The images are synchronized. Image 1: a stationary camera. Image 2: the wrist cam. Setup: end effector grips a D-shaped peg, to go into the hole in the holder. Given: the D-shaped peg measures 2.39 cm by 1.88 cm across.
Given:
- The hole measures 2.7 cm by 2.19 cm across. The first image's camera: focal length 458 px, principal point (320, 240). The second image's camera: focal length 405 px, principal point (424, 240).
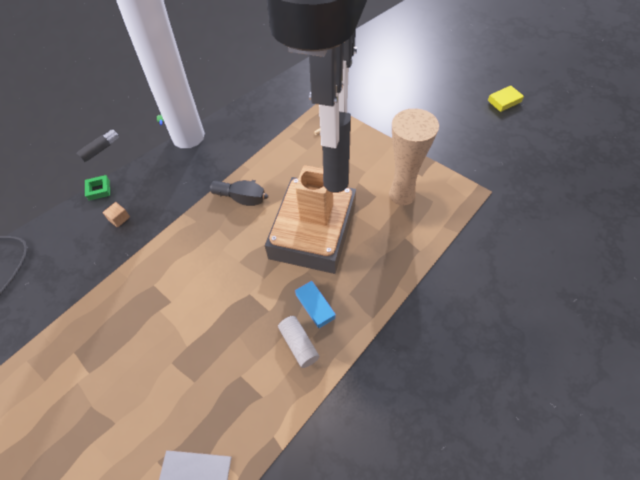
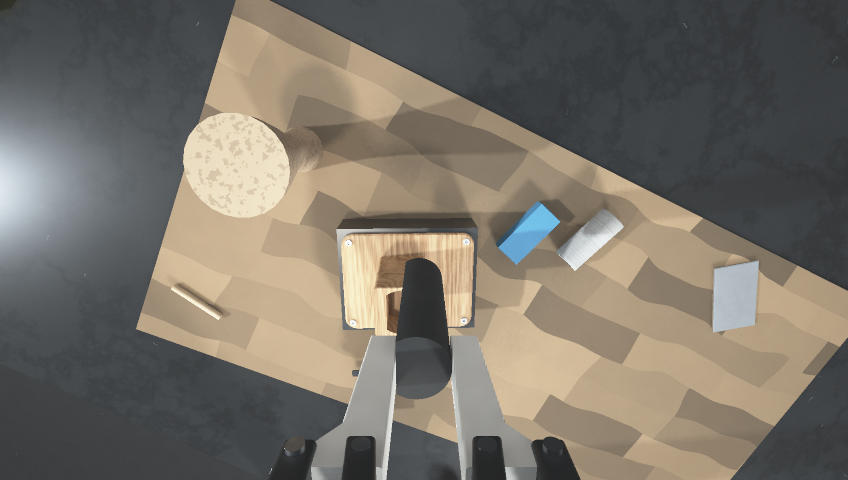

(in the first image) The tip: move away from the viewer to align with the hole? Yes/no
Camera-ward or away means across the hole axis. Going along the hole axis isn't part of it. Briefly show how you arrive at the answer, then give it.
The first image: tip at (336, 183), hole at (314, 179)
The second image: tip at (419, 279), hole at (401, 312)
Let g be the gap along the axis, d the offset away from the first image's camera, and s the offset to the right in the first image
s ≈ 20.7 mm
In the first image it looks -5.4 mm out along the axis: 0.65 g + 0.76 d - 0.03 s = -5.4
In the second image it looks 8.6 mm across the axis (right is positive): -0.94 d - 0.33 s = 8.6
Solving: g = 11.8 mm, d = -16.4 mm
=> Yes
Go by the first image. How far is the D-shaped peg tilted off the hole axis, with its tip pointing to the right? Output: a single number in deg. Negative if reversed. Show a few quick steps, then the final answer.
Tip at (336, 183)
30 mm back along its center line: (336, 160)
If it were straight, that would be at (335, 161)
The difference has a component of 0.4 px to the right
At about 1.14 px/mm, that's 0.4 / 1.14 = 0.4 mm
Its tail end leans asin(0.4 / 30) = 1° that way, so its tip points to the left
=> -1
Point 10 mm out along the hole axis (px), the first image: (313, 172)
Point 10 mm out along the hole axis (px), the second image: (401, 321)
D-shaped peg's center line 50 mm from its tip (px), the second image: (417, 326)
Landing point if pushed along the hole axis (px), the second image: (418, 271)
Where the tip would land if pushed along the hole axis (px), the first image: (336, 191)
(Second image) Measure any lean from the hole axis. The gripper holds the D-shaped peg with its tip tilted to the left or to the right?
The tip is tilted to the right.
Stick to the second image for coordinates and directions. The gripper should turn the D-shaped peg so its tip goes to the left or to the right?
So the tip goes to the left.
